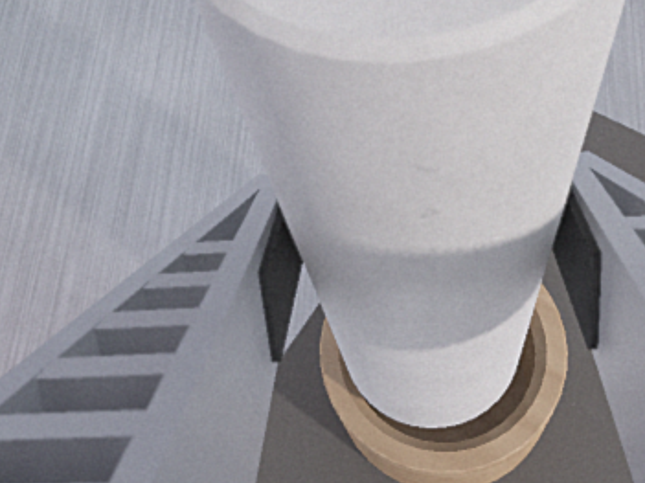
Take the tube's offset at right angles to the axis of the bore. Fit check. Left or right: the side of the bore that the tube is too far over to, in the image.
Left
